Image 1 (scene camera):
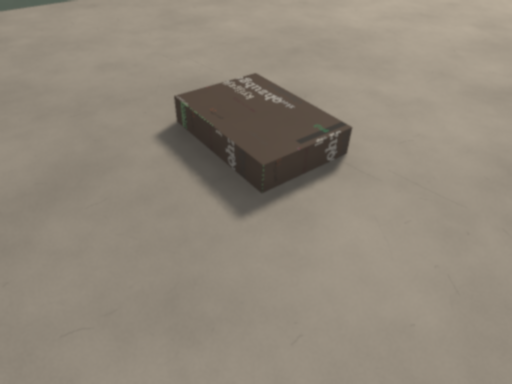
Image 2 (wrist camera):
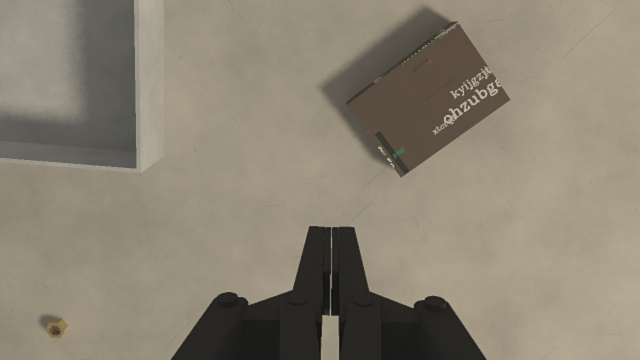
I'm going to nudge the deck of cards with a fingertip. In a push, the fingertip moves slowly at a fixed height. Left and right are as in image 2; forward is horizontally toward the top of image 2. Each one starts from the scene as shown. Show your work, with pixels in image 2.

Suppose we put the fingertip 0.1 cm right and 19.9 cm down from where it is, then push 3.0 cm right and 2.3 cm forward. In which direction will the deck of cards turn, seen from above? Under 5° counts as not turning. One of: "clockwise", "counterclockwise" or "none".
Center of mass: (425, 100)
Path: (333, 131) to (380, 96)
Looking along the push, its line passes 2.1 cm left of the center of mass.
Pushing on the left turns it clockwise.
Answer: clockwise

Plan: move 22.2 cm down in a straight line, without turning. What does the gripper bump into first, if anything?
Path of the gripper's tip: (331, 245) to (333, 125)
Height above the table: 21.1 cm to -1.1 cm
After 21.1 cm, a finger hits the table at (333, 119).
Answer: The table

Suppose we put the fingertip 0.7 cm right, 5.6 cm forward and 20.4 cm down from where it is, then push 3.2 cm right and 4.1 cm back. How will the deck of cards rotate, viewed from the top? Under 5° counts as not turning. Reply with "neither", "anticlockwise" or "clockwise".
Center of mass: (425, 100)
Path: (344, 44) to (391, 108)
Looking along the push, its line passes 2.1 cm right of the center of mass.
Pushing on the right turns it counterclockwise.
Answer: anticlockwise

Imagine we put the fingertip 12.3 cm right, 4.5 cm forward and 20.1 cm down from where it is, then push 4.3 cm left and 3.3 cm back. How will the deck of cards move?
Center of mass: (425, 100)
Path: (524, 63) to (454, 113)
Looking along the push, its line passes 1.8 cm left of the center of mass.
Pushing on the left turns it clockwise.
Answer: It slides, and turns clockwise by about 25° (seen from above).

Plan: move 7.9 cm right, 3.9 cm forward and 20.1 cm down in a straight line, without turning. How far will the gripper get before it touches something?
Path of the gripper's tip: (331, 245) to (455, 72)
Height above the table: 21.1 cm to 1.0 cm
After 21.2 cm, a finger hits the deck of cards at (455, 66).
Answer: About 21.2 cm
